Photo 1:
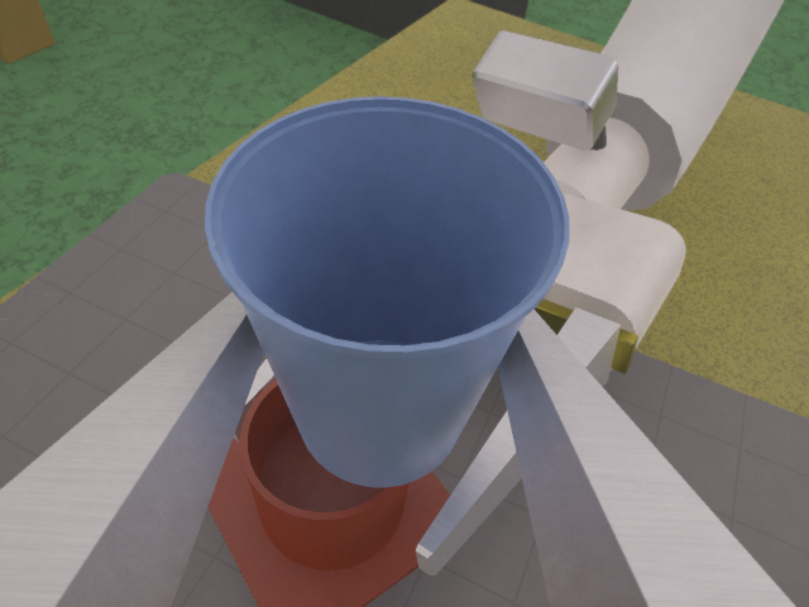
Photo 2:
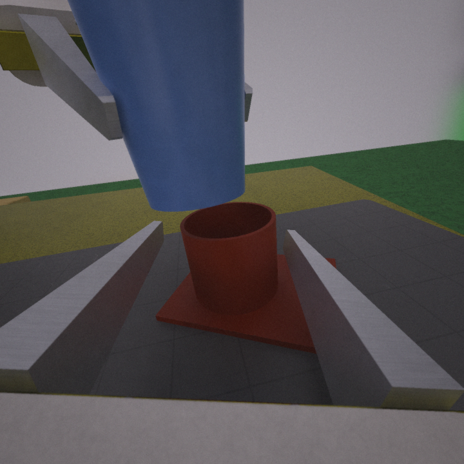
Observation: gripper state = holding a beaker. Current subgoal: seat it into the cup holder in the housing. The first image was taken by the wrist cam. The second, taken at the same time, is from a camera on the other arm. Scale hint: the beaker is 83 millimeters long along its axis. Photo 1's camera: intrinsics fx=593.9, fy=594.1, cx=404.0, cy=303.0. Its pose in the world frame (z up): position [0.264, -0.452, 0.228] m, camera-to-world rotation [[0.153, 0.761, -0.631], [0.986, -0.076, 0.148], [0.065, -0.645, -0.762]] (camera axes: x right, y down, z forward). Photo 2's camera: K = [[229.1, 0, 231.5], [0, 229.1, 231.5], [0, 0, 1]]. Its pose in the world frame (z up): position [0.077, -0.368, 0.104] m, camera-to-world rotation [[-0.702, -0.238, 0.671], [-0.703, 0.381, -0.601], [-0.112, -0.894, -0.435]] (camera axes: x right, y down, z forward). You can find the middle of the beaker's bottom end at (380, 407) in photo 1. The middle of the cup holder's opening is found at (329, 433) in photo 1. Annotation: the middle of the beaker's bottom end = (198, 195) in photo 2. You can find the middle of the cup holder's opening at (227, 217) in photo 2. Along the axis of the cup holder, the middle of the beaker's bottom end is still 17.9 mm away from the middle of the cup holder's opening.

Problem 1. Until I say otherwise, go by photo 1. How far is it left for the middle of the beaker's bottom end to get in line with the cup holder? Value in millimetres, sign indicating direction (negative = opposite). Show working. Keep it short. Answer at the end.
Lower end at (380, 407), cup holder at (329, 433)
Gap along the axis ≈ 17.9 mm
Pushed straight in, it lands at (378, 435)
Its miss has a component of 49.5 px right
Scale that way ≈ 3.11 px/mm
Offset = 49.5 / 3.11 = 15.9 mm
=> +15.9
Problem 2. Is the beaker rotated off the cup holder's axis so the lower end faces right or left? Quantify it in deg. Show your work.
Lower end at (380, 407)
50 mm back along its center line: (385, 305)
If it were straight, that would be at (387, 298)
The difference has a component of 2.8 px left
At about 4.25 px/mm, that's 2.8 / 4.25 = 0.7 mm
Its tail end leans asin(0.7 / 50) = 1° that way, so its lower end points right
=> 1° right
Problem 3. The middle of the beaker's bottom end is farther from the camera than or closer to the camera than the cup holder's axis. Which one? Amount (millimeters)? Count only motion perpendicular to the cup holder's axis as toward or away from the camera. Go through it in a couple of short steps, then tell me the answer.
Photo 1: lower end at (380, 407), cup holder at (329, 433)
Photo 2: lower end at (198, 195), cup holder at (227, 217)
Let g be the gap along the axis, d the offset away from photo 1's camera, and s the offset to the right in photo 1
s ≈ 15.9 mm
In photo 1 it looks 6.2 mm out along the axis: 0.47 g + 0.88 d - 0.08 s = 6.2
In photo 2 it looks 13.4 mm out along the axis: 0.93 g - 0.31 d - 0.22 s = 13.4
Solving: g = 17.8 mm, d = -1.0 mm
=> 1.0 mm closer
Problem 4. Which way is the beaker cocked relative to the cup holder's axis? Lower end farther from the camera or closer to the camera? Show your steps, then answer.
Lower end at (380, 407)
50 mm back along its center line: (385, 305)
If it were straight, that would be at (387, 298)
The difference has a component of 6.9 px closer to the camera
At about 3.25 px/mm, that's 6.9 / 3.25 = 2.1 mm
Its tail end leans asin(2.1 / 50) = 2° that way, so its lower end points farther from the camera
=> Farther
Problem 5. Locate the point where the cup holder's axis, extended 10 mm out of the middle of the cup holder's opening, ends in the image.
(328, 417)
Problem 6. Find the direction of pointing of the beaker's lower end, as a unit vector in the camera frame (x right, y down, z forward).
[-0.05, 0.61, 0.79]
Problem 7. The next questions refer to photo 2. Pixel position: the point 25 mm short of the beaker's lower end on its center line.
(188, 145)
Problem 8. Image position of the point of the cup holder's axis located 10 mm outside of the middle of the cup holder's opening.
(225, 201)
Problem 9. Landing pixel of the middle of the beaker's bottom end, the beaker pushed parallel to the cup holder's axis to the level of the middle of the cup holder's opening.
(203, 226)
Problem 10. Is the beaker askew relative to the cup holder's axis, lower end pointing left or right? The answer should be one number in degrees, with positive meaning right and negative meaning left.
+1
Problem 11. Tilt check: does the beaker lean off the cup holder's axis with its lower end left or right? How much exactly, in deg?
1° right
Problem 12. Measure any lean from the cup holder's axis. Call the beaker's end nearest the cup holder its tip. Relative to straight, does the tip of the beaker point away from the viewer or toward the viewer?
toward
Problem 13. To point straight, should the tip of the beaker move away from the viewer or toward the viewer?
away
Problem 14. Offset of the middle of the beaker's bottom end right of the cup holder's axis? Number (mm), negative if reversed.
-14.1
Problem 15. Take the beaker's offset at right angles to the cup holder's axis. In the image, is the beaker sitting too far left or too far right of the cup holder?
Left
